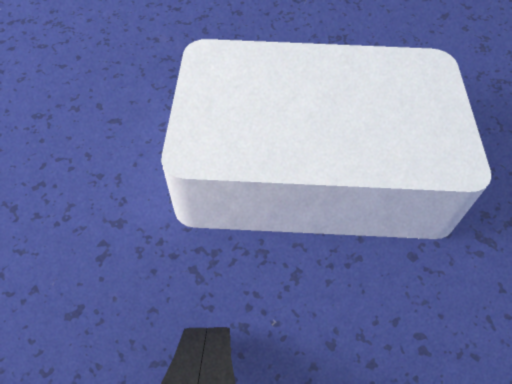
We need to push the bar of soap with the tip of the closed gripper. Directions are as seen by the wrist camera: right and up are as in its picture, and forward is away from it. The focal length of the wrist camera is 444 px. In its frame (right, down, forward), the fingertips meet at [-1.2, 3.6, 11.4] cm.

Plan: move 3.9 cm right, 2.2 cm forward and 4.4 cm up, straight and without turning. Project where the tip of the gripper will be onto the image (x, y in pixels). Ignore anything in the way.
[342, 166]

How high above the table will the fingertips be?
1.1 cm

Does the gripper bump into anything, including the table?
Yes.
